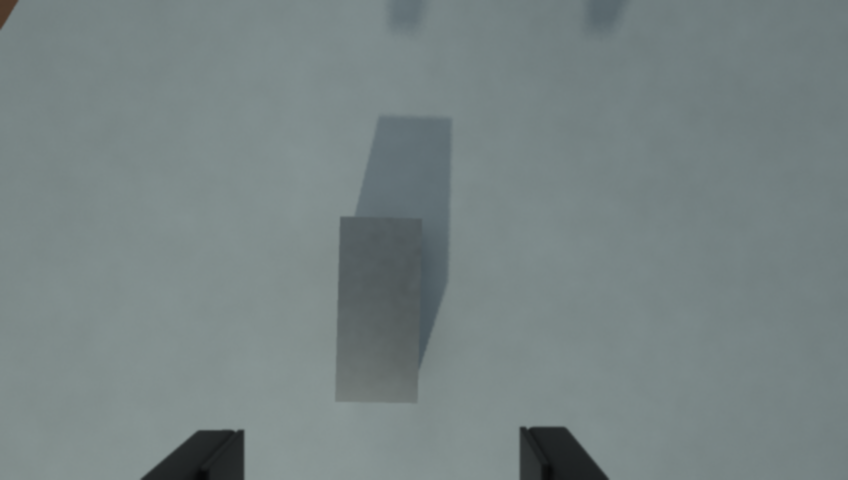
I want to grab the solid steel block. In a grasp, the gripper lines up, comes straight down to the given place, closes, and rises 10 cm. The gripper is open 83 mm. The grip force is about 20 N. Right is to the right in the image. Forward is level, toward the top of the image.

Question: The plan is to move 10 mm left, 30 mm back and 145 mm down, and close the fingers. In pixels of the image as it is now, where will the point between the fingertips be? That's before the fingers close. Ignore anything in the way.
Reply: [381, 405]

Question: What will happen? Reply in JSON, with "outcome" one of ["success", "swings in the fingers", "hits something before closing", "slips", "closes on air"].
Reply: {"outcome": "closes on air"}
